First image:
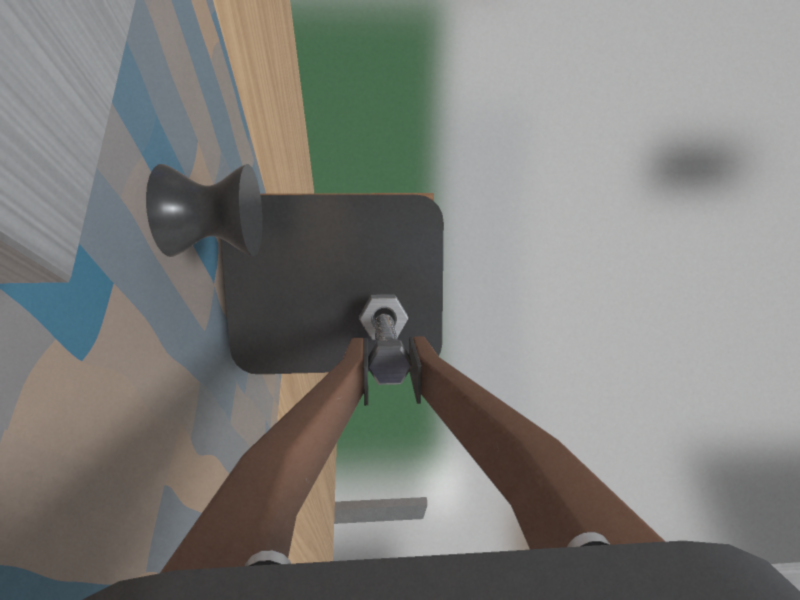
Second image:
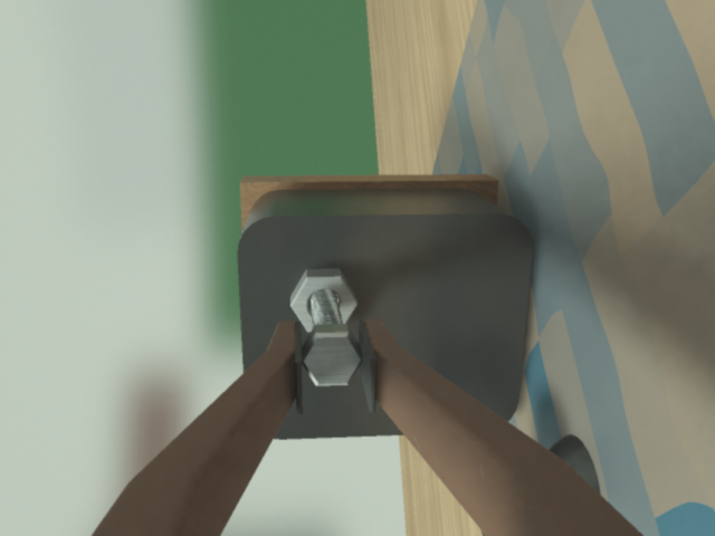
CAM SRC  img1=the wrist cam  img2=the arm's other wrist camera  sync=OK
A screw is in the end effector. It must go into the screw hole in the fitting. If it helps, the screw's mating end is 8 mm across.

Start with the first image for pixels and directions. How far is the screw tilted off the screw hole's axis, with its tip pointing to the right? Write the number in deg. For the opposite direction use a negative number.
0
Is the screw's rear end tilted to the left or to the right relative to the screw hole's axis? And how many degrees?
0°
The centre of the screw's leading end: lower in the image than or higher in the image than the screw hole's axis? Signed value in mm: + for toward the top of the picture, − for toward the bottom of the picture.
-1.6
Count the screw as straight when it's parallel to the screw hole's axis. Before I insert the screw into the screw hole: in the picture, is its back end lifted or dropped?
Dropped
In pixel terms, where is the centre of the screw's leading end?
[384, 323]
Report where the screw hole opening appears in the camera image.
[383, 319]
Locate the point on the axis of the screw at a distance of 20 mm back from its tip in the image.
[386, 338]
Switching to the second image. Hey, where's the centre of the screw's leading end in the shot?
[324, 300]
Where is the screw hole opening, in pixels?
[324, 305]
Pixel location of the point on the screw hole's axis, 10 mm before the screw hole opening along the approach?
[325, 317]
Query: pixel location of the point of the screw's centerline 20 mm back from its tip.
[327, 322]
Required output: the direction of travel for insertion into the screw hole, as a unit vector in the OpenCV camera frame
[-0.07, -0.29, 0.96]
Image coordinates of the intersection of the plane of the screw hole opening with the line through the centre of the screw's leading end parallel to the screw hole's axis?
[324, 300]
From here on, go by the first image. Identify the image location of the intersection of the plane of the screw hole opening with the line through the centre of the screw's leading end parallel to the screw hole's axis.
[384, 323]
